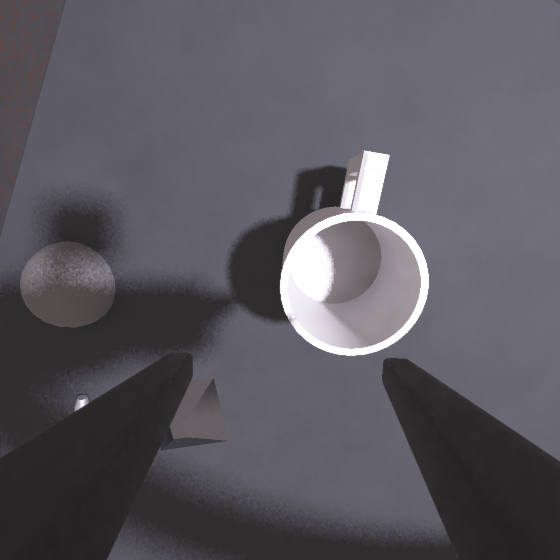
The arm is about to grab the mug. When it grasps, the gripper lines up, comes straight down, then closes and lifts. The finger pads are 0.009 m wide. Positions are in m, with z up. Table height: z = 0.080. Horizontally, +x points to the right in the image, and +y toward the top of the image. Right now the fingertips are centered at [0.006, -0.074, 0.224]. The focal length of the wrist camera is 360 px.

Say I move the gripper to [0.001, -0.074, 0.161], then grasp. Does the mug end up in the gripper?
No.

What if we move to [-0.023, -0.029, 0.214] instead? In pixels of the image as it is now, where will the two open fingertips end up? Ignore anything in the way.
[95, 214] and [284, 216]

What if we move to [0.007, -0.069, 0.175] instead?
[223, 302] and [356, 304]

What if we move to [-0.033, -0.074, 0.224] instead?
[63, 363] and [250, 368]

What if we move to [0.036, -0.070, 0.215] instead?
[291, 344] and [471, 348]
